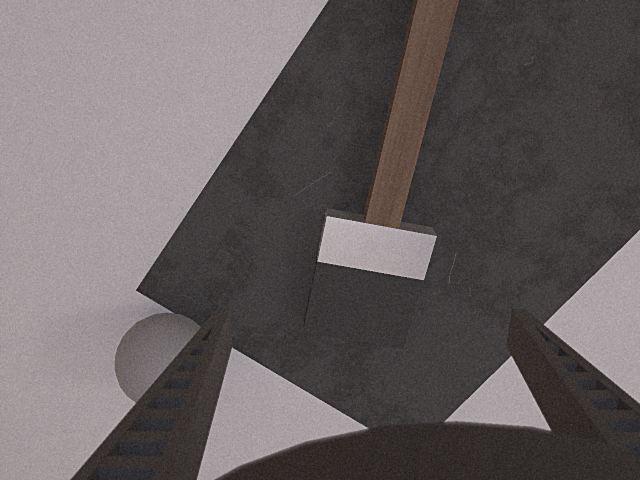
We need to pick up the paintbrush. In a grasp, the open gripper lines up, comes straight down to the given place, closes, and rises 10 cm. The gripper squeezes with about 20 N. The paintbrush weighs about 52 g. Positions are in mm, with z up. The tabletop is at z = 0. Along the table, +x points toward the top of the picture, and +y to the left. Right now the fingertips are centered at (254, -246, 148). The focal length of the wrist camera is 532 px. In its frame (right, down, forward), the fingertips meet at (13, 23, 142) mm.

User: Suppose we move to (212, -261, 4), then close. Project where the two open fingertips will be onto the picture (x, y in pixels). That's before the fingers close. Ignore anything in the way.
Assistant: (306, 254) and (441, 254)

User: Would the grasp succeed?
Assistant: Yes

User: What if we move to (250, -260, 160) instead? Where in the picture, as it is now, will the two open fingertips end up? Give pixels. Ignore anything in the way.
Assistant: (280, 367) and (578, 368)

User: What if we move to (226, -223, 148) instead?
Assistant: (157, 411) and (415, 411)

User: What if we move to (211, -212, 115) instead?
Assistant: (158, 384) and (367, 384)
